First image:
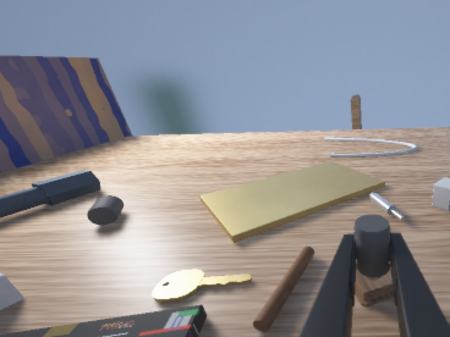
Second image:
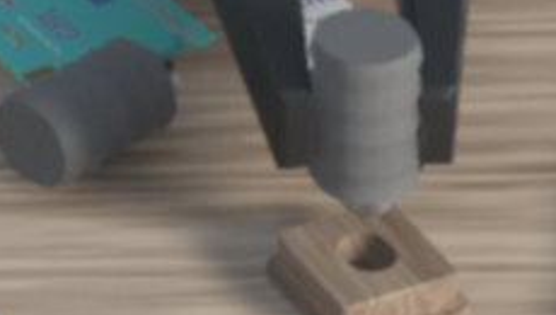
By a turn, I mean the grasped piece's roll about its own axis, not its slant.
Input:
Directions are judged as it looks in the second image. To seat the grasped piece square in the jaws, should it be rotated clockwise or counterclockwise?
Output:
clockwise
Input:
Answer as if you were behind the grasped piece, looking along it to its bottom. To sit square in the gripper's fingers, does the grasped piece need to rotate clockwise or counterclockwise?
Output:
clockwise
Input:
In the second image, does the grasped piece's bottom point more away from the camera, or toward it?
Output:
away
